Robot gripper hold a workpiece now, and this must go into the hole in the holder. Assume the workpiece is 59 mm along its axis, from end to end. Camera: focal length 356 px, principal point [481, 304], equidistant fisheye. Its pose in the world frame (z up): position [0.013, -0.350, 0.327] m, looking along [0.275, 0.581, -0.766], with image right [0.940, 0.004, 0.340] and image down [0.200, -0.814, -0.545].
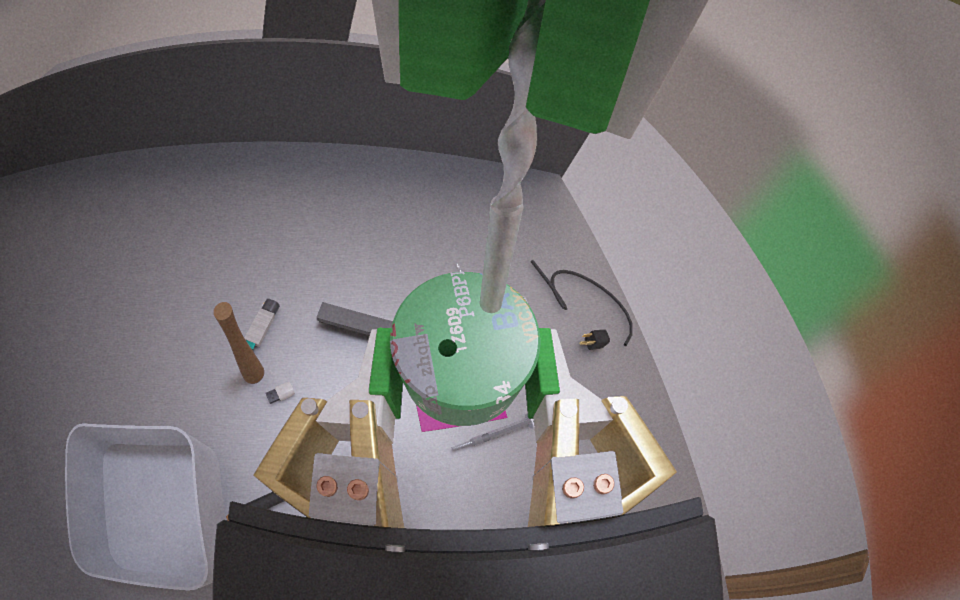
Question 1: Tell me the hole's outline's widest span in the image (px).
19

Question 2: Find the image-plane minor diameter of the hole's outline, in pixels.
18

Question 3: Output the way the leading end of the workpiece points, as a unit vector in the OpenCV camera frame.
[-0.06, 0.48, 0.87]

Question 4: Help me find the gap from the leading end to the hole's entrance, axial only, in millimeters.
29.1

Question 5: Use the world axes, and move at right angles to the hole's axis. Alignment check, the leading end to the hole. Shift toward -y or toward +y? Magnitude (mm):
2.4 mm +y

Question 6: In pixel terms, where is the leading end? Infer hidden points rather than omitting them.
[490, 304]

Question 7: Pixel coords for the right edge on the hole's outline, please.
[457, 348]

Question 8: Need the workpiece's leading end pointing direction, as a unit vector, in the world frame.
[0.28, 0.11, -0.95]

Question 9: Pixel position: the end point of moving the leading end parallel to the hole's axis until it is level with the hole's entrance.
[479, 357]

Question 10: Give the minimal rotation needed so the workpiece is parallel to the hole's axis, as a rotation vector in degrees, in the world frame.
[0, 1, 0]

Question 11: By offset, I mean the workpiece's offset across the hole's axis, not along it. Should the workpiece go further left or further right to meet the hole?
left

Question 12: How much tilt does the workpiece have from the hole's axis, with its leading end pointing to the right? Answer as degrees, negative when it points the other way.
0.9

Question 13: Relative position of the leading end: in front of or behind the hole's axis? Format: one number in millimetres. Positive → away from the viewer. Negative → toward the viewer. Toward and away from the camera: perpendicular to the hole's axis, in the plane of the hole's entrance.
-2.0

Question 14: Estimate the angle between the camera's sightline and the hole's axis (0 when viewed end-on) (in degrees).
21.7

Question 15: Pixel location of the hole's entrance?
[447, 348]

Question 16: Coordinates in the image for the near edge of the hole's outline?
[446, 357]

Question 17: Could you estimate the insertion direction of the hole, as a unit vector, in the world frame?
[0.27, 0.12, -0.96]
